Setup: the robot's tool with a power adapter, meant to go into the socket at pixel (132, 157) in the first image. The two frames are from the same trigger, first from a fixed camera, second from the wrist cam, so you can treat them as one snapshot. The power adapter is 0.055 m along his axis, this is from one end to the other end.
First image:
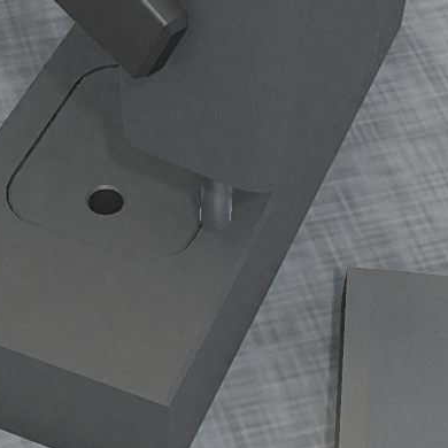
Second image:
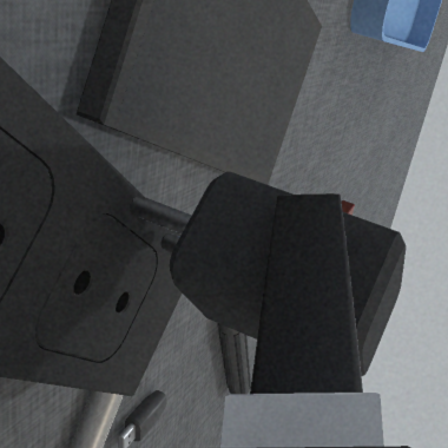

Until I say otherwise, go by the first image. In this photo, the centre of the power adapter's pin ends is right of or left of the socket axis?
right
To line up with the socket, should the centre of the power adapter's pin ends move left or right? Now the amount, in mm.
16.7 mm left
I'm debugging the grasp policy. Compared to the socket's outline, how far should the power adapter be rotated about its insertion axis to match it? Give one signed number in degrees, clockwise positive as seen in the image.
-5°
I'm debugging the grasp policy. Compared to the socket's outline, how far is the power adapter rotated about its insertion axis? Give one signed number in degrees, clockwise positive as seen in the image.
5°
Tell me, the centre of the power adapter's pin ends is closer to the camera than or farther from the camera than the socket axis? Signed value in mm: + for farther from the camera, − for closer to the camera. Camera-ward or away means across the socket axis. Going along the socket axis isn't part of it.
-6.3
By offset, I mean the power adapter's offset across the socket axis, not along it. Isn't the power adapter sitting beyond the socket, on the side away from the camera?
No
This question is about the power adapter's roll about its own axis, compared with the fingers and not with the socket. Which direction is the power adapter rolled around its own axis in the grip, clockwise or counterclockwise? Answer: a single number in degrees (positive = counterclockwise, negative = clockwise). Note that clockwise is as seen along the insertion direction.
17
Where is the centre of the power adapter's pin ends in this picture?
(244, 179)
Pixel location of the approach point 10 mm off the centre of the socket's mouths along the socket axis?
(131, 107)
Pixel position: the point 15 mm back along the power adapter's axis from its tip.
(250, 101)
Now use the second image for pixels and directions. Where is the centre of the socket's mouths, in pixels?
(105, 293)
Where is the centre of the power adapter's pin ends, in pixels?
(151, 223)
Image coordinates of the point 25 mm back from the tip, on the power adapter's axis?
(251, 263)
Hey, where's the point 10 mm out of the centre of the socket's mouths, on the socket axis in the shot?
(144, 310)
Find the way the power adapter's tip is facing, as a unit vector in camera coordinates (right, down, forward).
[-0.91, -0.35, 0.22]
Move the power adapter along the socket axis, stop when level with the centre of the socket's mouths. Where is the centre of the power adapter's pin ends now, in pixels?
(141, 219)
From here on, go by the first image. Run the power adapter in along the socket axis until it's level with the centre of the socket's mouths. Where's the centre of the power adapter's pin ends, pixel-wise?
(243, 191)
